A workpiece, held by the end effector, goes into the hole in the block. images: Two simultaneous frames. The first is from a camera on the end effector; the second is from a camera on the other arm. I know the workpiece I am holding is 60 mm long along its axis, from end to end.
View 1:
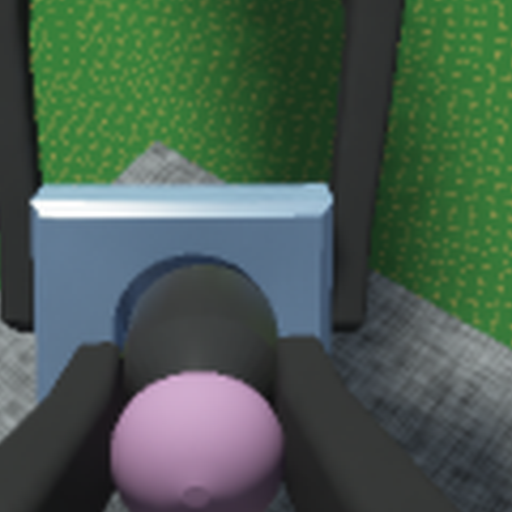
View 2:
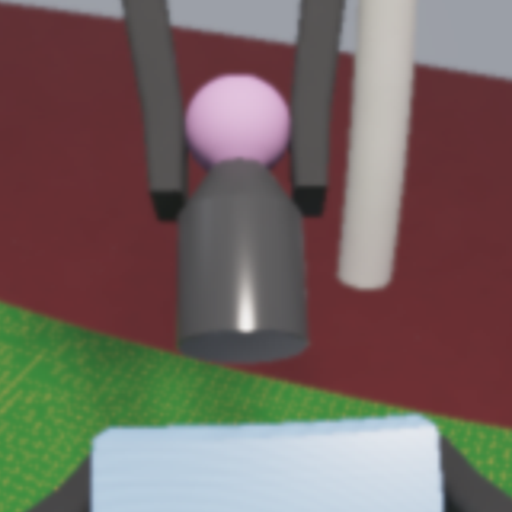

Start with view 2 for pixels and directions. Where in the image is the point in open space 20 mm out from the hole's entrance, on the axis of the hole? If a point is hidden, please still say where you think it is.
(254, 342)
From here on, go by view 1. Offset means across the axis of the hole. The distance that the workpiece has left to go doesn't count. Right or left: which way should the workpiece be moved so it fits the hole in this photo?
left
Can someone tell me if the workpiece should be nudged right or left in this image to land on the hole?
It should be nudged left.
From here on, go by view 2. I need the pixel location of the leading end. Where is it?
(242, 348)
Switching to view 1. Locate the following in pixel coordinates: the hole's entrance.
(193, 330)
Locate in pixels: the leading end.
(203, 333)
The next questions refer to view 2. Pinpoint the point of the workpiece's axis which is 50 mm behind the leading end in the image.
(237, 122)
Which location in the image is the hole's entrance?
(257, 441)
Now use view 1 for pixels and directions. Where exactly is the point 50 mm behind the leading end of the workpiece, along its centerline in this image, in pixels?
(197, 462)
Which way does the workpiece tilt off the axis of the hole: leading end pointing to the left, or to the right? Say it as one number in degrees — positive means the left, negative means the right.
0
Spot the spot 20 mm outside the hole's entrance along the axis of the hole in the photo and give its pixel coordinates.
(190, 367)
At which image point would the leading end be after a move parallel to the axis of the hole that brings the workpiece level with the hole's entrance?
(204, 303)
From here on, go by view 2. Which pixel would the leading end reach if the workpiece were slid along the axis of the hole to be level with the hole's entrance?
(244, 438)
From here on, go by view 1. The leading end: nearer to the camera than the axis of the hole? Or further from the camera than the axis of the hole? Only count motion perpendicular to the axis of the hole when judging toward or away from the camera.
nearer
